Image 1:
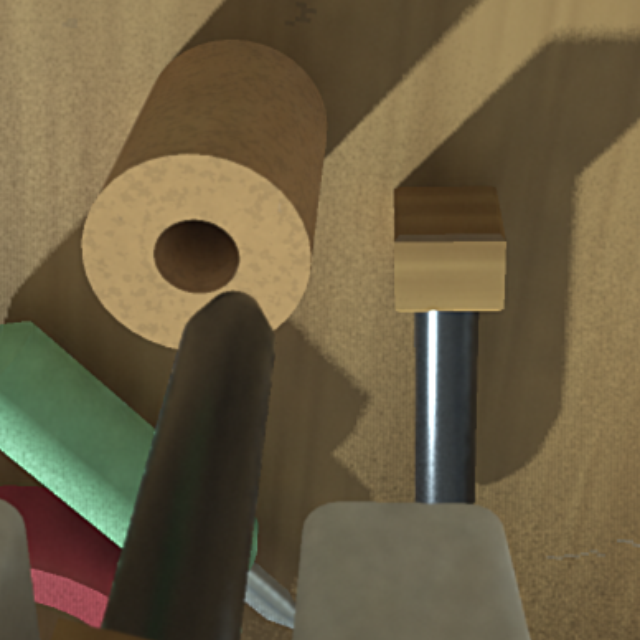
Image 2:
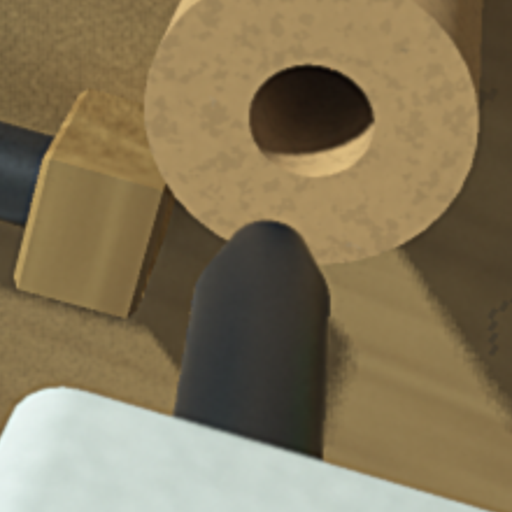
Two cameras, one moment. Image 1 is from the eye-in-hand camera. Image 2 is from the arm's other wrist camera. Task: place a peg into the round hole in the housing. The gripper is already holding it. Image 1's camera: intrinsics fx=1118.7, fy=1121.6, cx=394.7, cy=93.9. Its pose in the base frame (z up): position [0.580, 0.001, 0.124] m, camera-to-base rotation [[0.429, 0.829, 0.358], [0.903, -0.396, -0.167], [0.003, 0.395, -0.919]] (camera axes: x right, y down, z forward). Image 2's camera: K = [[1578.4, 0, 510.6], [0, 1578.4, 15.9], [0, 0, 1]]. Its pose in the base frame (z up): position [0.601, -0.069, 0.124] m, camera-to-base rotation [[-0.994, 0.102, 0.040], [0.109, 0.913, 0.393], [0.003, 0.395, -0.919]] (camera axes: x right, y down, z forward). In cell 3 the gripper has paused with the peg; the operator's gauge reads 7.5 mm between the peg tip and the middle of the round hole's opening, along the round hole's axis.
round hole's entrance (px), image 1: (196, 257)
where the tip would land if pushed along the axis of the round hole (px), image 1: (246, 260)
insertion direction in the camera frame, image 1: [0.00, -0.40, 0.92]
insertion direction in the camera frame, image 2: [0.00, -0.40, 0.92]
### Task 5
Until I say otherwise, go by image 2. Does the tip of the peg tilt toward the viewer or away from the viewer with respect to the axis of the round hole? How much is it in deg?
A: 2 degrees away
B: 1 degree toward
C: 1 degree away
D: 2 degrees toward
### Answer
D
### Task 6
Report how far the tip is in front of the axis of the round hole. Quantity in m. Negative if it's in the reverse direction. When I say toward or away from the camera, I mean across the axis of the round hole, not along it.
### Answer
-0.0038
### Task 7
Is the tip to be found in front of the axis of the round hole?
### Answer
no
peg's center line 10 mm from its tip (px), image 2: (253, 386)
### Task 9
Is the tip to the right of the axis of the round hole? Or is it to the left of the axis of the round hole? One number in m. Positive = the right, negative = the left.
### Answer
-0.0005
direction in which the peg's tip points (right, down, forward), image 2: [-0.07, -0.45, 0.89]
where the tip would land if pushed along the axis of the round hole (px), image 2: (286, 179)
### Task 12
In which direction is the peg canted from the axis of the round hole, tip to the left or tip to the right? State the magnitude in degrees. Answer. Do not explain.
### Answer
left, 5 degrees
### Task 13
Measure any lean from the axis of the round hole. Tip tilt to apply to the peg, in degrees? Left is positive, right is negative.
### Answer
-5°
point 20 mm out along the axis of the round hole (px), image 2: (257, 341)
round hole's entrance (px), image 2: (311, 121)
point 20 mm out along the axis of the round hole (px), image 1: (144, 429)
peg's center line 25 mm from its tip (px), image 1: (184, 564)
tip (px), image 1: (234, 315)
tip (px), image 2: (267, 253)
